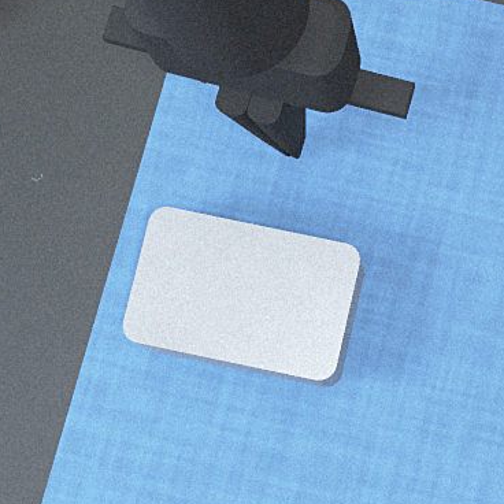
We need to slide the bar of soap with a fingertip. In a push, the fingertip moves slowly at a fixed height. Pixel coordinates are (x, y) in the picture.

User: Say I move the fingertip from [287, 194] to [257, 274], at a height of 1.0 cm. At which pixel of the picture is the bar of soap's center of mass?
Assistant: [246, 298]

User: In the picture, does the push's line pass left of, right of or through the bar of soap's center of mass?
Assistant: Through it

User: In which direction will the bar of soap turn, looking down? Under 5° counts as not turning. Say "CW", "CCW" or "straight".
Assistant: straight
